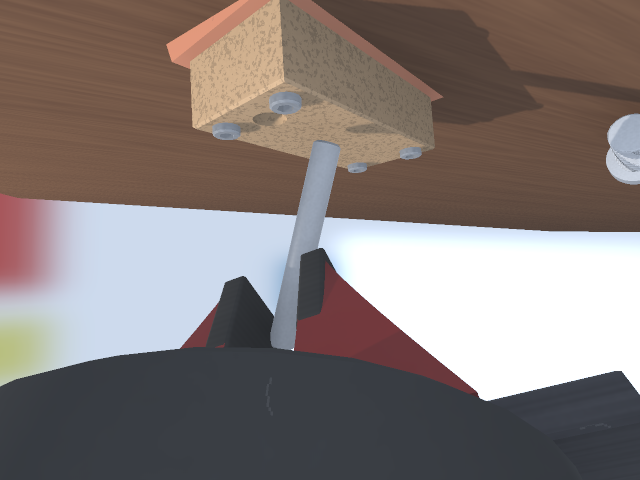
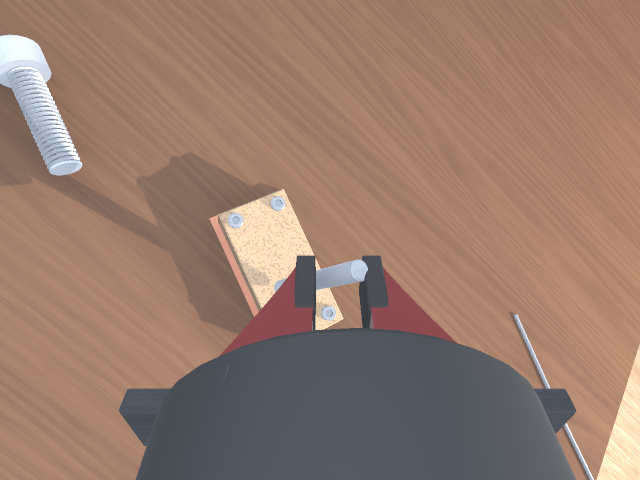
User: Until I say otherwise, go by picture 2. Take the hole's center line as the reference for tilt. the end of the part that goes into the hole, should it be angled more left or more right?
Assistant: right
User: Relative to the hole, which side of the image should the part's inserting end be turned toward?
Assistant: Right
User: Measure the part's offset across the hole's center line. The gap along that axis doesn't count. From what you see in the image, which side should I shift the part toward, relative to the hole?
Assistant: The right
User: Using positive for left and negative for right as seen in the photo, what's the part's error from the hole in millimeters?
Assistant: +10.4 mm
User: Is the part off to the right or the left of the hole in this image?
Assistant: The left
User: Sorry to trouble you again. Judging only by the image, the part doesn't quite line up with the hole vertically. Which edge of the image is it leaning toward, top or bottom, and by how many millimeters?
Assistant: Top, 10.9 mm
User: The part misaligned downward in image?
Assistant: No
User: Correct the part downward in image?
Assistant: Yes
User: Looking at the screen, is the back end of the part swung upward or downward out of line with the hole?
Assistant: upward
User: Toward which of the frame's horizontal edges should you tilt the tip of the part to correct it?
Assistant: Toward the top edge
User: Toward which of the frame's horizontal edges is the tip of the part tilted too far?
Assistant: Toward the bottom edge
